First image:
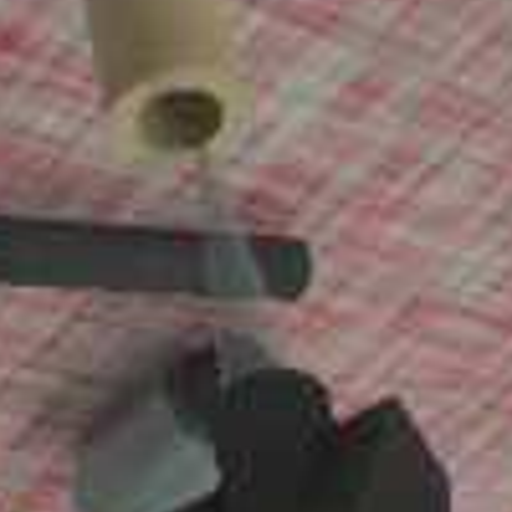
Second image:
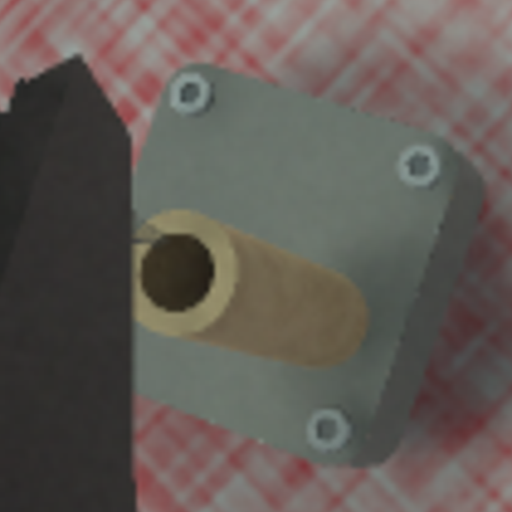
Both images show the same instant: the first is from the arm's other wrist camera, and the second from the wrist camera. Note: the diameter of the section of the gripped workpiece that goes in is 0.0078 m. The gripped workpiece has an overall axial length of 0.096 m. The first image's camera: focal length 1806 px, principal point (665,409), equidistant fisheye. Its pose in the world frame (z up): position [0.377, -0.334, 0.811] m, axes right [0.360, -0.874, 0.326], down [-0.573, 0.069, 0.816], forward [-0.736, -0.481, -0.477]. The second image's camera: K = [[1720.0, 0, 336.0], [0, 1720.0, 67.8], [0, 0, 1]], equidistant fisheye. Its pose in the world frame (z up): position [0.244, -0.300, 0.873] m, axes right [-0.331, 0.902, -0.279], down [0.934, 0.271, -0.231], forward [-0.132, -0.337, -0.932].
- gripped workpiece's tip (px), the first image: (202,149)
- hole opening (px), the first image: (179,120)
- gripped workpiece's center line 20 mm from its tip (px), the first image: (239,302)
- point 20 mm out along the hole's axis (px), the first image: (215,273)
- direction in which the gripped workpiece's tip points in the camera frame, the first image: [-0.33, -0.82, 0.48]
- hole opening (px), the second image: (176,272)
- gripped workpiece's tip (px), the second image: (161,239)
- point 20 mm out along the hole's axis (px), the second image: (108,249)
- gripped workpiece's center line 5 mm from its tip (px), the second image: (145,233)
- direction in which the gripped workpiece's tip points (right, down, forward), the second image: [0.28, 0.23, 0.93]
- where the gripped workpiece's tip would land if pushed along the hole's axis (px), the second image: (165,240)
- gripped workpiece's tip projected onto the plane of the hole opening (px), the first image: (200,140)

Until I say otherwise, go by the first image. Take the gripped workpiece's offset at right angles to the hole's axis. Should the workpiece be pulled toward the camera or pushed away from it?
pulled

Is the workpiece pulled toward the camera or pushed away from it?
pushed

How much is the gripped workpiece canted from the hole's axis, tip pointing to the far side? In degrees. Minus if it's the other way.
0

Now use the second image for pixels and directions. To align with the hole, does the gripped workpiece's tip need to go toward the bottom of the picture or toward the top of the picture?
down
